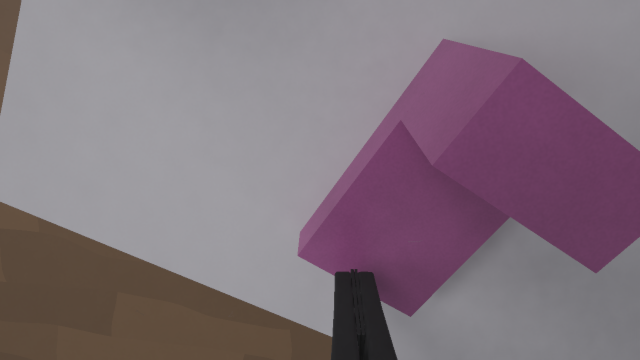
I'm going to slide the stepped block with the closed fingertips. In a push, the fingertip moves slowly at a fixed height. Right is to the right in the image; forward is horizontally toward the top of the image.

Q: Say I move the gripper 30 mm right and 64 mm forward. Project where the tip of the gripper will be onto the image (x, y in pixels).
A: [480, 84]

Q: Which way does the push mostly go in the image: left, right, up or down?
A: up

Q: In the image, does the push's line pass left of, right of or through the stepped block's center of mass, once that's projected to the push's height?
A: Left of it

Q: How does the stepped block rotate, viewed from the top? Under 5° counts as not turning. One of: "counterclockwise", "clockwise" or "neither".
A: clockwise
